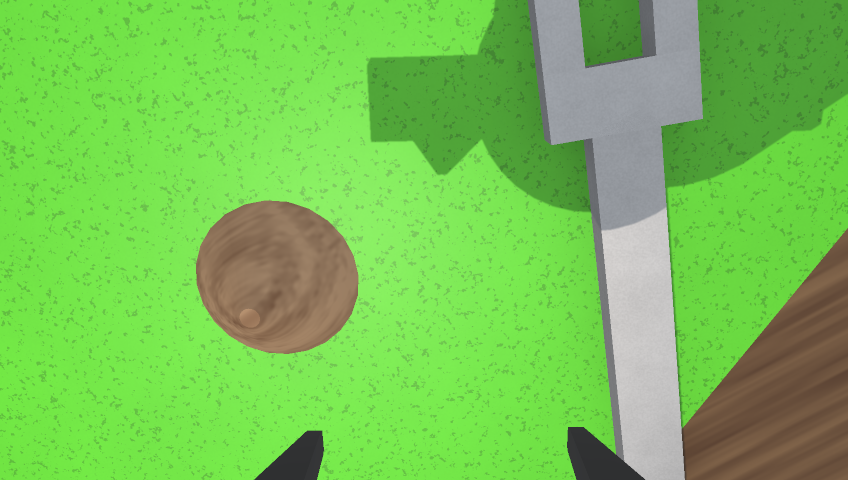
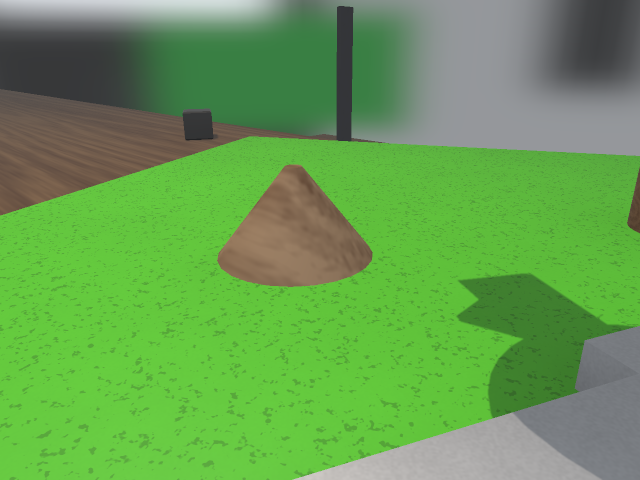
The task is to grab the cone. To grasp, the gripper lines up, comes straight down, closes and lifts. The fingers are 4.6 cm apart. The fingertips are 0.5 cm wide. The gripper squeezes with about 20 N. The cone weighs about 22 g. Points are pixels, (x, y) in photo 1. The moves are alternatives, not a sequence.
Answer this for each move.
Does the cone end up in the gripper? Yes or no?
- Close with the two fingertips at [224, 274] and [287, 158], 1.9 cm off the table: No
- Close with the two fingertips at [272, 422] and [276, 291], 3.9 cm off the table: No
